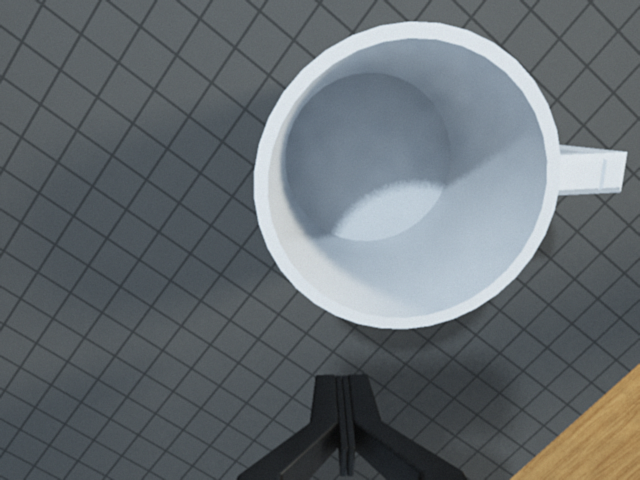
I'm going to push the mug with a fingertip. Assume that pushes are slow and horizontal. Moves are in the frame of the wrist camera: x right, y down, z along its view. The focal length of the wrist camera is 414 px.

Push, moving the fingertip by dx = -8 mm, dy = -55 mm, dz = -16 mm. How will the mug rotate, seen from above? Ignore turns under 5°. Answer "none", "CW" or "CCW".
CW
